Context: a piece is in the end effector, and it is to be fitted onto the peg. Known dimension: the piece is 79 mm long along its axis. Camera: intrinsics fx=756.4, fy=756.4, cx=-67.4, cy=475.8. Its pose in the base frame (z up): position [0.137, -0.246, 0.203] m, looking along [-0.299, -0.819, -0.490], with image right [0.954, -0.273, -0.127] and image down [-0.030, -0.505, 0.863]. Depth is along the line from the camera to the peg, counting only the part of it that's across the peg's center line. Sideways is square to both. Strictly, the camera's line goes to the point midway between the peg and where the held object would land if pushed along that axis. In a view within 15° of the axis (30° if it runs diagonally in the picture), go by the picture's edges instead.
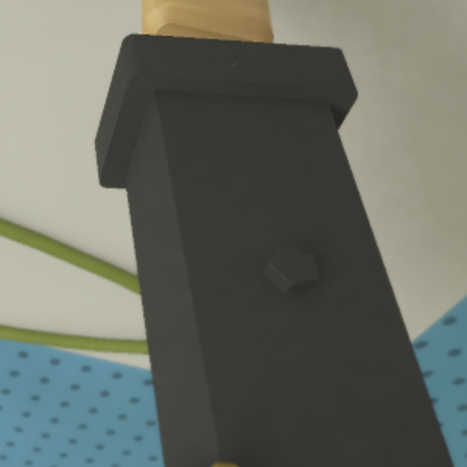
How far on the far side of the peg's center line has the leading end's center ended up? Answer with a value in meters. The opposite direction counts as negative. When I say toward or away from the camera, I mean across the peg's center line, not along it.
0.0004
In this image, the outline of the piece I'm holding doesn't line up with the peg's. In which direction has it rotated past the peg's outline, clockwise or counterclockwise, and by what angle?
Counterclockwise, 4.6°.
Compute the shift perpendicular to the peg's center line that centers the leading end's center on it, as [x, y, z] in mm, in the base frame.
[0.2, 0.5, 0.0]
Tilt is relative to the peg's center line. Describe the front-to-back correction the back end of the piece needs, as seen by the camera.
Leaning toward the camera
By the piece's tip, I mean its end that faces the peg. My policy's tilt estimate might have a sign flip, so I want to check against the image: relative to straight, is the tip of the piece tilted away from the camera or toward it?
The tip is tilted toward the camera.
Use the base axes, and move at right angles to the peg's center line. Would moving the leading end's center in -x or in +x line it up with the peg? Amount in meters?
+x, 0.0002 m
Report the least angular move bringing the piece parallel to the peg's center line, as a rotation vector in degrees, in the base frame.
[-3, -5, 0]
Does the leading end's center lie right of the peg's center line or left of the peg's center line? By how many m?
left, 0.0002 m
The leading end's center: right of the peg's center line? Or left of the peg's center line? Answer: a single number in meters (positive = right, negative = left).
-0.0002
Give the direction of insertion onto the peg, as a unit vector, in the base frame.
[0.00, 0.00, -1.00]
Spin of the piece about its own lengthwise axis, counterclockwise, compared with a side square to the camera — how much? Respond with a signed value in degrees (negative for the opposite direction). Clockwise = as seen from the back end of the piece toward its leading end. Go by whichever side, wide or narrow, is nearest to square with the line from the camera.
-31.1
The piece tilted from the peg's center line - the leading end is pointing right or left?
left
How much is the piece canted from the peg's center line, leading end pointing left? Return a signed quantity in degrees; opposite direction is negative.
5.0
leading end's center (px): (210, 100)
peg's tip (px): (207, 44)
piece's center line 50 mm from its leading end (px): (275, 377)
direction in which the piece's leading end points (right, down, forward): [0.03, -0.88, 0.48]
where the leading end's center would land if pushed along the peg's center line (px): (206, 47)
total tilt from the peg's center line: 5.8°
